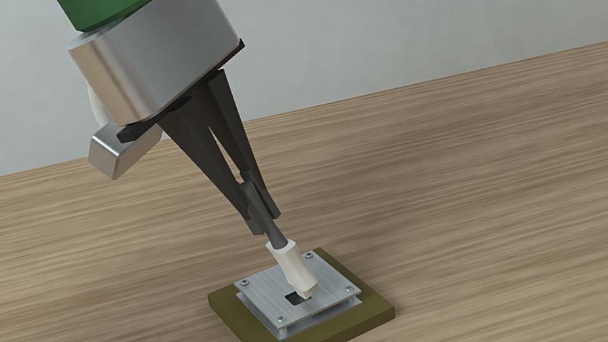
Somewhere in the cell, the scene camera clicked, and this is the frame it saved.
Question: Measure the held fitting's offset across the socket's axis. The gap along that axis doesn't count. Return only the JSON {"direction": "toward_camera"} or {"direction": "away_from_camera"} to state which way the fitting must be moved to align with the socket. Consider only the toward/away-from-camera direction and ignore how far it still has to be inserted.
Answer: {"direction": "away_from_camera"}
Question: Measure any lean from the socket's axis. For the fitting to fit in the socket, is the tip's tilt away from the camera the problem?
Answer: No
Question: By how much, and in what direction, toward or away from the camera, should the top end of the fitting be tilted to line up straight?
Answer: 5° toward the camera
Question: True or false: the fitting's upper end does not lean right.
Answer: true
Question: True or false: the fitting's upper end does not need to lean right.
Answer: false
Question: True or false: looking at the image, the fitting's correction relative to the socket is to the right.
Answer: False
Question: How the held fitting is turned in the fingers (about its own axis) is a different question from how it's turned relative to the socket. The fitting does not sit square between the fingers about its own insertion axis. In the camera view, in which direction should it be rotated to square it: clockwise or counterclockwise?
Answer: Counterclockwise
